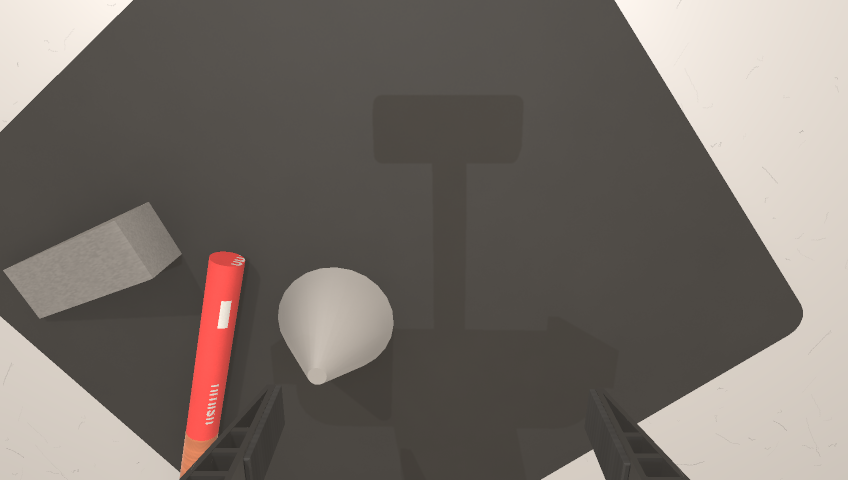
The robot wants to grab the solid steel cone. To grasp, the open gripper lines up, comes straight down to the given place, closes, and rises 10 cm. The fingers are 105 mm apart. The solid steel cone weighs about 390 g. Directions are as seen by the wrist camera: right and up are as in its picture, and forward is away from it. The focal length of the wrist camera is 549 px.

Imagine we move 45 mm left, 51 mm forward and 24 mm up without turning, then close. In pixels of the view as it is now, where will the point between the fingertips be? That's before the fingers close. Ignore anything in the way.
[329, 317]

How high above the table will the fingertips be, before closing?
30 mm

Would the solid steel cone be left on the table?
Yes.
